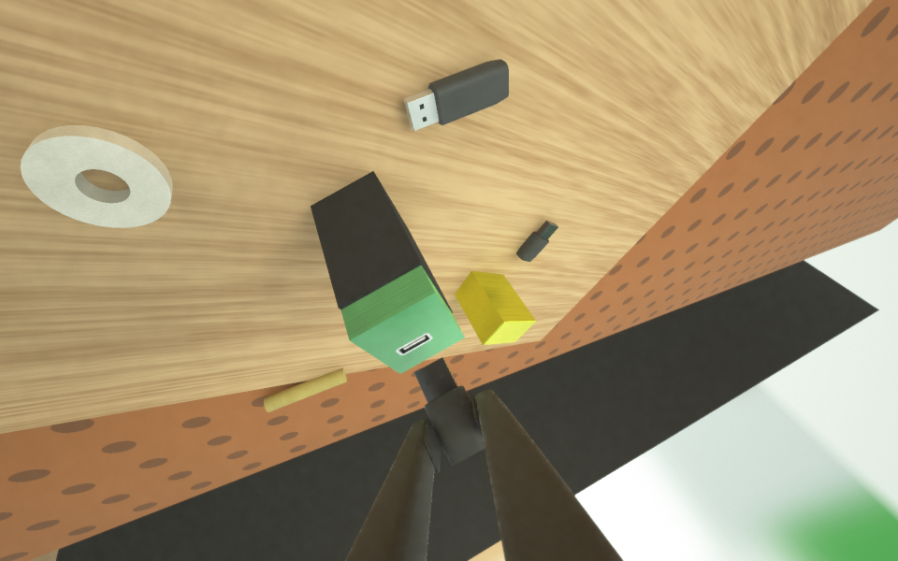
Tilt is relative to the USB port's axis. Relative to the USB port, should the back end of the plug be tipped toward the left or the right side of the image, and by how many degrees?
Toward the left side, 2.3 degrees
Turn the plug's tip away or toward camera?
away
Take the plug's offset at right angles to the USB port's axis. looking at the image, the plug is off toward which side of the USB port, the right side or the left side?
the right side
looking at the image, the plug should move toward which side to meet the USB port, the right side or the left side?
the left side
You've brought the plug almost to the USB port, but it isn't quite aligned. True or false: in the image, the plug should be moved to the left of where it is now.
True
